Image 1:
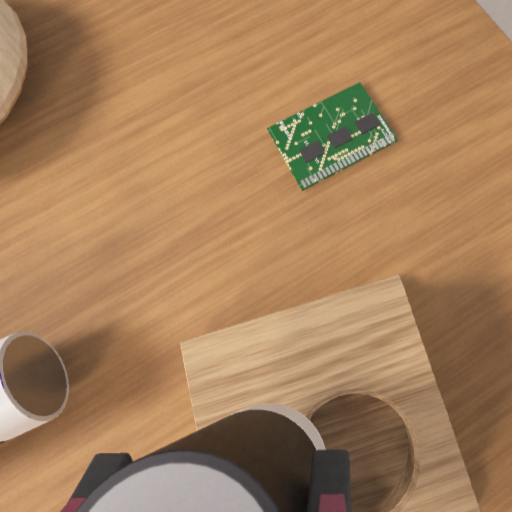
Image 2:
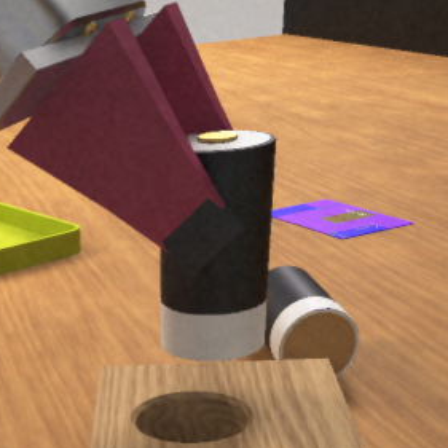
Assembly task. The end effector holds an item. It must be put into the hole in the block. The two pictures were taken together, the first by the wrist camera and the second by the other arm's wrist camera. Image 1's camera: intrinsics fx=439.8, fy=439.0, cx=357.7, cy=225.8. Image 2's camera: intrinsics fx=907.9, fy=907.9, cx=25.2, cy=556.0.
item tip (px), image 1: (265,469)
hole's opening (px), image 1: (355,457)
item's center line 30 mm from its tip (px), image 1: (234,508)
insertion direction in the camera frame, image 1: [0.01, 0.28, 0.96]
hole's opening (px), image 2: (191,415)
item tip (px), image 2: (212,343)
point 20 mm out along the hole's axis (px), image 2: (192,355)
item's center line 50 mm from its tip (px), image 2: (216,180)
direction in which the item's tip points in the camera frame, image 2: [0.09, 0.83, 0.55]
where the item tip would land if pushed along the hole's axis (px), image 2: (210,386)
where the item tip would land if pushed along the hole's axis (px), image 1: (276,456)
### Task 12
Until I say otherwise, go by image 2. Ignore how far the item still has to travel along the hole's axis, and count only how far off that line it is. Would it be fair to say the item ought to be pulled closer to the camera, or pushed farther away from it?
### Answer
pulled
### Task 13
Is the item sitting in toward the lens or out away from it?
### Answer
out
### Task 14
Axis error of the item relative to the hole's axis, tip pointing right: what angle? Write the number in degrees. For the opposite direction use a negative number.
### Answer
0.0
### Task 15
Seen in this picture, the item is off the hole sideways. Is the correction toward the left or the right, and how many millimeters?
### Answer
Toward the left, 6 mm
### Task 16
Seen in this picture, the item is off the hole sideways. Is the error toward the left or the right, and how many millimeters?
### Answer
Toward the right, 6 mm
